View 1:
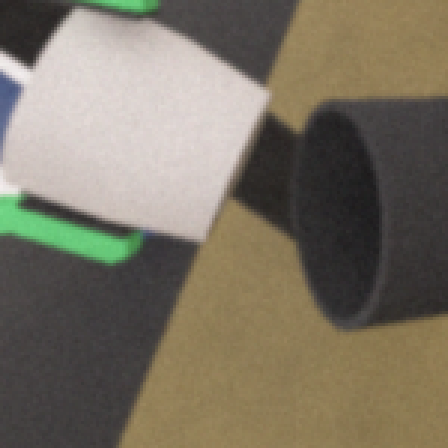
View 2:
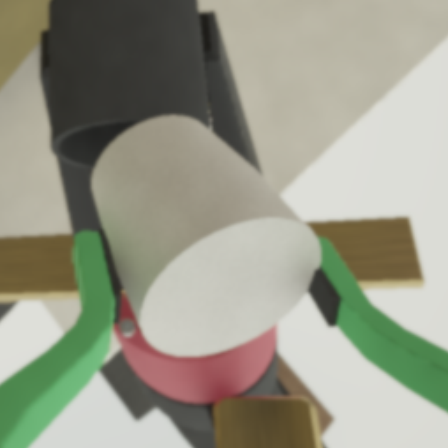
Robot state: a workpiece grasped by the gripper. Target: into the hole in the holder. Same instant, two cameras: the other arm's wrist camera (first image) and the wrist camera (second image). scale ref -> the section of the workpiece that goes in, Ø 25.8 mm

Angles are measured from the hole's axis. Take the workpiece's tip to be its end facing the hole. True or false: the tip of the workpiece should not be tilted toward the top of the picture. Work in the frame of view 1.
False
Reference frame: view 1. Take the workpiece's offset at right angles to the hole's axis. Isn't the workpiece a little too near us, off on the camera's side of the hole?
No
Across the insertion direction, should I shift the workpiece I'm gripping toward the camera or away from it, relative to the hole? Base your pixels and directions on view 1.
I should shift it toward the camera.
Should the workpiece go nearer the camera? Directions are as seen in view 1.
Yes
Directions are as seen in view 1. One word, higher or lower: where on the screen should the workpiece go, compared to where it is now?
lower
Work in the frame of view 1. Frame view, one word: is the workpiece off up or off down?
up
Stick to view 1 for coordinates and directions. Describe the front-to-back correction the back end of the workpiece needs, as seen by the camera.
Leaning toward the camera
